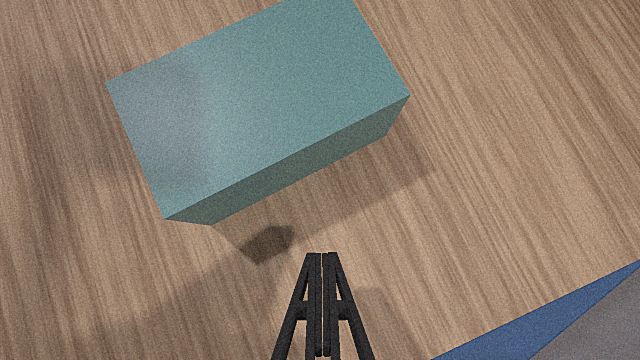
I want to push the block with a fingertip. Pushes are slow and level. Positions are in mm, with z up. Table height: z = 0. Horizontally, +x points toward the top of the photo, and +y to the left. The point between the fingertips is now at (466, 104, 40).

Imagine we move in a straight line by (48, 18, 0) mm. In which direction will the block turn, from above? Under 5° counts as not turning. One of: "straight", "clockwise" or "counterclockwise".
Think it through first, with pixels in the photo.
The push goes from (321, 257) to (274, 126).
In the photo, it goes mostly up.
The center of mass is at (267, 113). Projected to the push's height, it's at (260, 96).
The push's line passes through the center of mass.
Pushing up, through the center of mass, slides it with almost no turn.
Answer: straight

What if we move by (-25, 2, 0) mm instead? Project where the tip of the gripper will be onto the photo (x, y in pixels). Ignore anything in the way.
(316, 334)

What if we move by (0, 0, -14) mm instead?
(321, 256)
